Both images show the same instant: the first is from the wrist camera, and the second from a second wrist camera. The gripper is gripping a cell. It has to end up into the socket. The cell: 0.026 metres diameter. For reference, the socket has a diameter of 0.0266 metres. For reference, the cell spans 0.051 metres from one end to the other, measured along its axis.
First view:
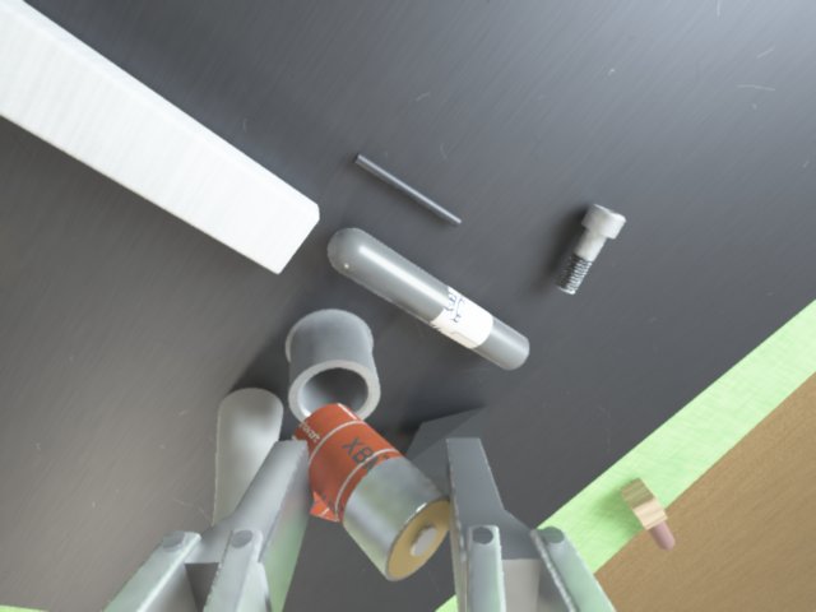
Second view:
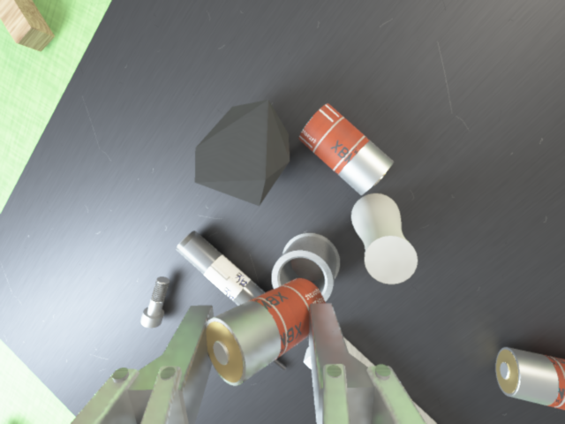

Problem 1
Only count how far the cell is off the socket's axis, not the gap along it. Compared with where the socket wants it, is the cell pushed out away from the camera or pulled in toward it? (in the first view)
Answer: Pulled in
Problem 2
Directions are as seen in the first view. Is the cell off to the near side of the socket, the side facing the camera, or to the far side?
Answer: near
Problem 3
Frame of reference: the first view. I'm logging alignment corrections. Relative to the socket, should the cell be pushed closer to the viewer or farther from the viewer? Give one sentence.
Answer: It should be pushed farther from the viewer.
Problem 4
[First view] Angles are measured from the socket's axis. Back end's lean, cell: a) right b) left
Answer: a
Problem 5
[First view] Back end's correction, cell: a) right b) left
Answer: b
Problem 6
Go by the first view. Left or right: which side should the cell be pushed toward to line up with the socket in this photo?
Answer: right
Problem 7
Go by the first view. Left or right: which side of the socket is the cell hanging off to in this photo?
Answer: left
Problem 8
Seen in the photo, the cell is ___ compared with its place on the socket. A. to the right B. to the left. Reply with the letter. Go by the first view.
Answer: B
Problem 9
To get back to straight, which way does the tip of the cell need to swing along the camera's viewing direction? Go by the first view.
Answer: Toward the camera
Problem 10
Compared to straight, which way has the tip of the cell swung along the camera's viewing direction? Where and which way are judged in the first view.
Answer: Away from the camera
